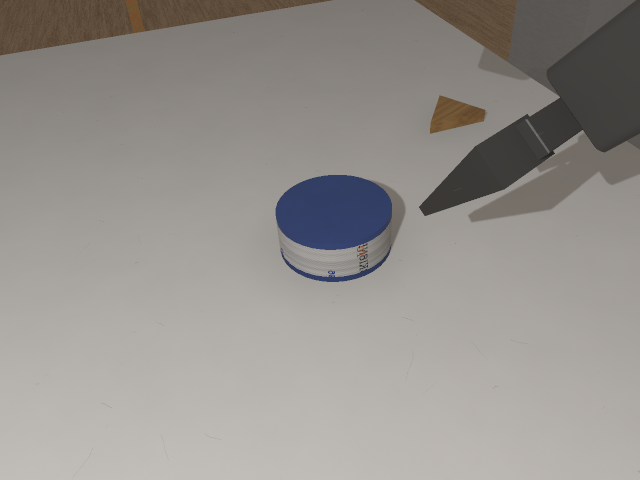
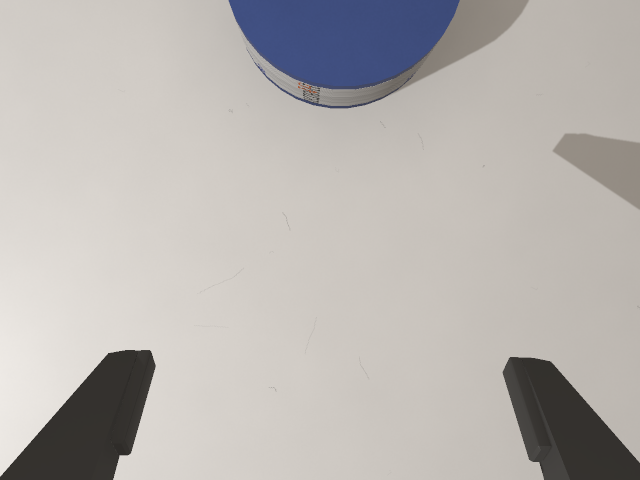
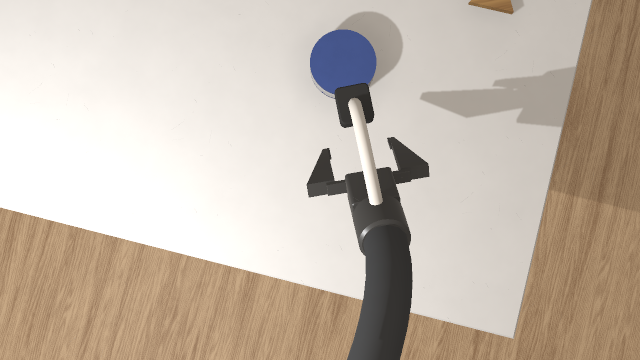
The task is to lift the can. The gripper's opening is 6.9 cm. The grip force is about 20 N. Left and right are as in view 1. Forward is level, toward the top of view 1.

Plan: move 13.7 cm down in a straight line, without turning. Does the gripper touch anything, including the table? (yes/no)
yes
